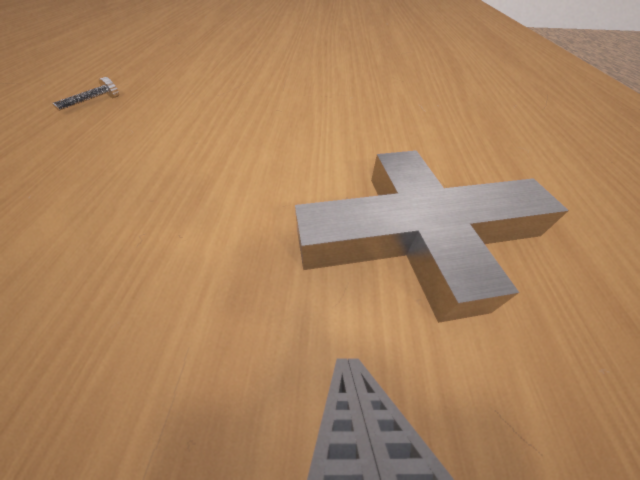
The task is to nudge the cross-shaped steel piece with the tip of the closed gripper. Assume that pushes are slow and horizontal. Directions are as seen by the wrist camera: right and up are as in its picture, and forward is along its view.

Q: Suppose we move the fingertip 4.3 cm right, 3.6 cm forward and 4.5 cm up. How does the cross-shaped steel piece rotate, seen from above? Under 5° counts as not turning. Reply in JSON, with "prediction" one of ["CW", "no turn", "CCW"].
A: {"prediction": "CCW"}
